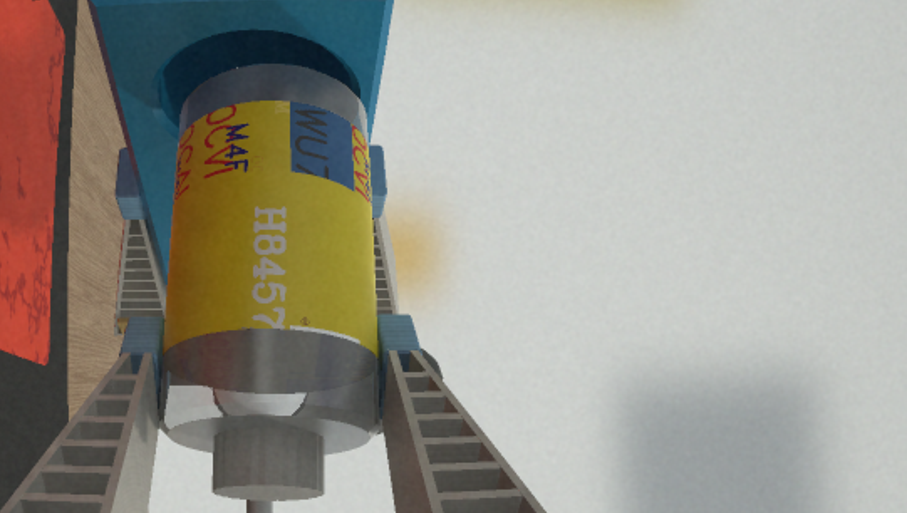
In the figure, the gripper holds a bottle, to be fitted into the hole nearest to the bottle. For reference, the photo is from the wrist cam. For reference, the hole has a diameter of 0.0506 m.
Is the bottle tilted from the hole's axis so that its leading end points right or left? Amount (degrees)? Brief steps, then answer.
Leading end at x=273, y=116
50 mm back along its center line: x=271, y=294
If it were straight, that would be at x=275, y=291
The difference has a component of 3.8 px left
At about 4.34 px/mm, that's 3.8 / 4.34 = 0.9 mm
Its tail end leans asin(0.9 / 50) = 1° that way, so its leading end points right
Final answer: Right, 1 degree
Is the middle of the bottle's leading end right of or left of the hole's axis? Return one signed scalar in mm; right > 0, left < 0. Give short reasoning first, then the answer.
Leading end at x=273, y=116, hole at x=255, y=102
Gap along the axis ≈ 2.2 mm
Pushed straight in, it lands at x=273, y=110
Its miss has a component of 18.3 px right
Scale that way ≈ 3.85 px/mm
Offset = 18.3 / 3.85 = 4.8 mm
Final answer: +4.8
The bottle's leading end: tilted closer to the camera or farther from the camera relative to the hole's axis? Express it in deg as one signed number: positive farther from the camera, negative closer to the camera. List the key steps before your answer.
If it were straight, the bottle would be seen about 52° from end-on
It's seen about 54° from end-on
Its tail end leans 54 - 52 = 2° farther from the camera, so its leading end points closer to the camera
Final answer: -2
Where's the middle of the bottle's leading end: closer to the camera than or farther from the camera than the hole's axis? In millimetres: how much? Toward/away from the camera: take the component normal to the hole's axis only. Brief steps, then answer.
Leading end at x=273, y=116, hole at x=255, y=102
Gap along the axis ≈ 2.2 mm
Pushed straight in, it lands at x=273, y=110
Its miss has a component of 8.1 px farther from the camera
Scale that way ≈ 2.36 px/mm
Offset = 8.1 / 2.36 = 3.4 mm
Final answer: Farther, 3.4 mm
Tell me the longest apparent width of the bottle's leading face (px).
169 px
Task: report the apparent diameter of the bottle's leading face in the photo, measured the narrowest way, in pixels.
97 px
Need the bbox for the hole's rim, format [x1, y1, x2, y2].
[157, 36, 353, 156]
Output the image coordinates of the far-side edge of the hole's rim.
x=256, y=157
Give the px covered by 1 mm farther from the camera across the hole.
2.4
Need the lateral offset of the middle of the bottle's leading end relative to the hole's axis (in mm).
5.8 mm
